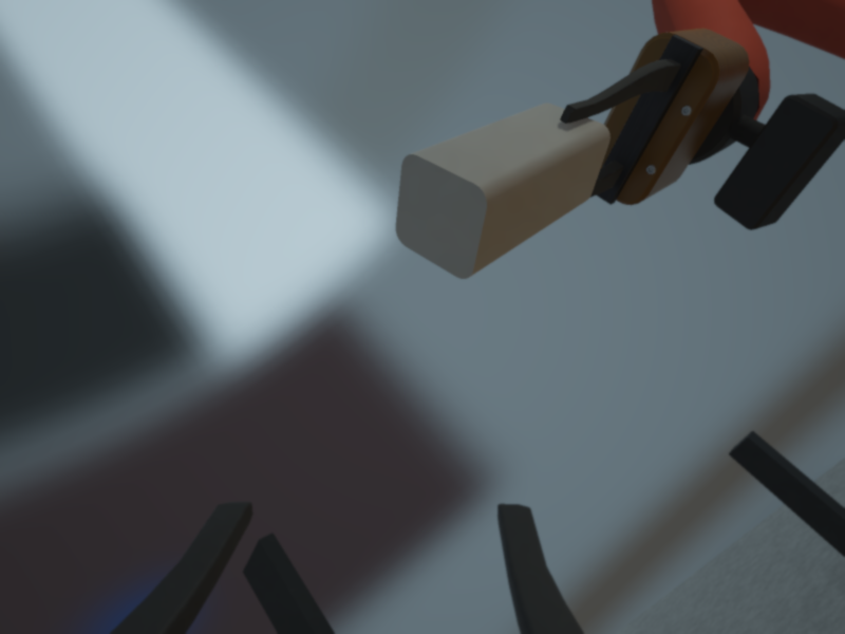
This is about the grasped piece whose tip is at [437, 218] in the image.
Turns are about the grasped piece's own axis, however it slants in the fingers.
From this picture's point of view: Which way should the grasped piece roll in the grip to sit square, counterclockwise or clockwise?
clockwise
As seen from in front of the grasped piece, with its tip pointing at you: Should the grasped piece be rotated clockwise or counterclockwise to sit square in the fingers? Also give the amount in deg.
clockwise, 8°
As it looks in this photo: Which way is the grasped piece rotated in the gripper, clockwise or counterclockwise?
counterclockwise
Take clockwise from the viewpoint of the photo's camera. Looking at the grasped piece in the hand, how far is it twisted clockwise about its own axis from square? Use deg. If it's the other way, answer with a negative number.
-8
